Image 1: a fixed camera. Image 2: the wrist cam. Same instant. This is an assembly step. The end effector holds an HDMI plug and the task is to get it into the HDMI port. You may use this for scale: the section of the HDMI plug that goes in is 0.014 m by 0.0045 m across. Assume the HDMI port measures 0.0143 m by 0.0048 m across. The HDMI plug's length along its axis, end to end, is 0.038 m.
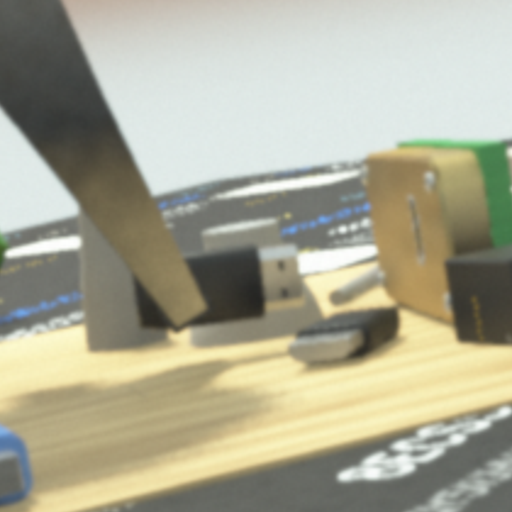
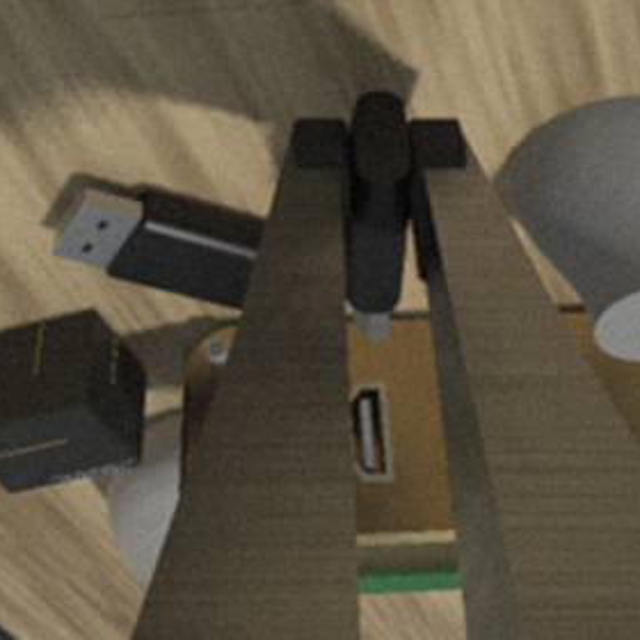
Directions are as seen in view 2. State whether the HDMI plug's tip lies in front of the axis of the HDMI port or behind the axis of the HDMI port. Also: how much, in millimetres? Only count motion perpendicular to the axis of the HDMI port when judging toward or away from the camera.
behind, 5.5 mm
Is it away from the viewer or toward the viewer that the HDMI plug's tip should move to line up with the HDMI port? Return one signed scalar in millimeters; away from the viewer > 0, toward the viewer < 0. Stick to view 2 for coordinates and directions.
-5.5
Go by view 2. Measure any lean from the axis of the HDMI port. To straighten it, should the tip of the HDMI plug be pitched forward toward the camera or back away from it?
The tip should be pitched forward toward the camera.
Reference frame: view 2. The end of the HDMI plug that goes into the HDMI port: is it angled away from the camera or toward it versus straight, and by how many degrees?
Away from the camera, 3°
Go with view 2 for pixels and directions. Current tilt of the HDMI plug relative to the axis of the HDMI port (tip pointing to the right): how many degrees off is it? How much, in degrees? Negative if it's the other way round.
-1
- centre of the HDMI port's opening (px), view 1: (417,230)
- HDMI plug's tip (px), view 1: (299,275)
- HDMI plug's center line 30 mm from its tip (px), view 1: (169,292)
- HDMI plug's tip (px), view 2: (369,295)
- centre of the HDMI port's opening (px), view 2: (367,430)
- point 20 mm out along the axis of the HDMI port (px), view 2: (371,362)
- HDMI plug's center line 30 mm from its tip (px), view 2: (378,172)
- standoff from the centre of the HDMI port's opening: 28.8 mm
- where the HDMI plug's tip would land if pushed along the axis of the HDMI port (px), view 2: (364,398)
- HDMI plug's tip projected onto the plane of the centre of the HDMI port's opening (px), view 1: (420,253)
